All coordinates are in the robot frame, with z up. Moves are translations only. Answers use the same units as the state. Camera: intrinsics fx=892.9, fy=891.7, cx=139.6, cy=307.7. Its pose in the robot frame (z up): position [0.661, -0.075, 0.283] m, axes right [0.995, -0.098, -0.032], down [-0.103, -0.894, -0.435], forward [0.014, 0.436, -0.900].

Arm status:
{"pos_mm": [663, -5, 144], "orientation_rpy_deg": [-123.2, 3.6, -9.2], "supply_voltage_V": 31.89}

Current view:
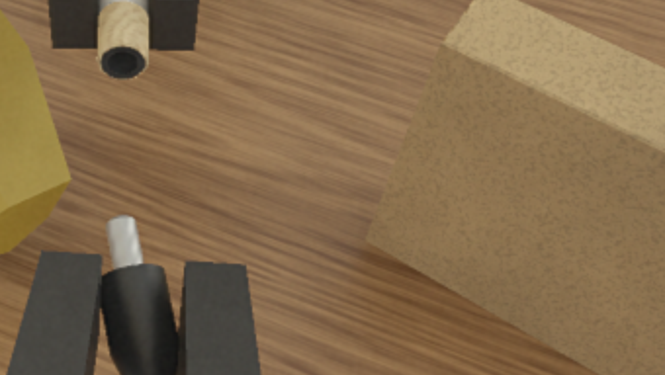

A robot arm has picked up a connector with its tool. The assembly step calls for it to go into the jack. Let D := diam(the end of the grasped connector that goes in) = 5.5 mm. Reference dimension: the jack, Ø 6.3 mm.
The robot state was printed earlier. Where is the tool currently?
[663, -5, 144]

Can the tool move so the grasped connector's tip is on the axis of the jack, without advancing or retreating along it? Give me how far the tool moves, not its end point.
[0, 0, -3]

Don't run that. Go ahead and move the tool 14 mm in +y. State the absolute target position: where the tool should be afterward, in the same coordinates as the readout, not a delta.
[663, 9, 144]
